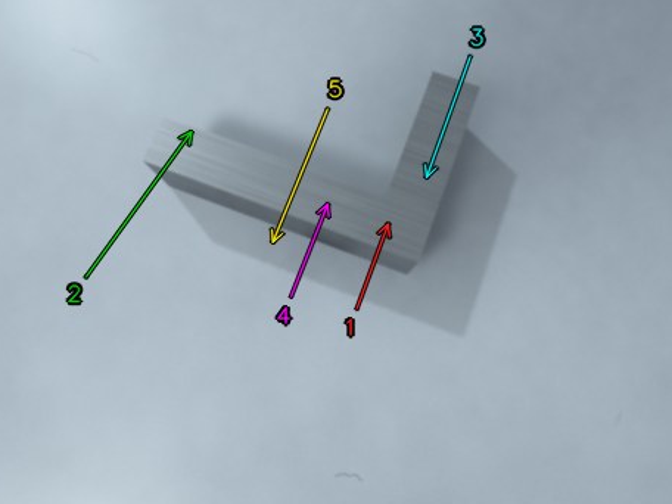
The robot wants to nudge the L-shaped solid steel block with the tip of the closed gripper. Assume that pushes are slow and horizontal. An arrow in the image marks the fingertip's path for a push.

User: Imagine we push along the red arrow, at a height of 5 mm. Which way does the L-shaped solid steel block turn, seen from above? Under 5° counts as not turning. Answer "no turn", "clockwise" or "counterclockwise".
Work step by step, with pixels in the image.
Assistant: The push goes from (356, 308) to (388, 224).
In the image, it goes mostly up.
The center of mass is at (336, 184). Projected to the push's height, it's at (336, 192).
The push's line passes right of the center of mass.
Pushing up, right of the center of mass, turns it counterclockwise.
Answer: counterclockwise
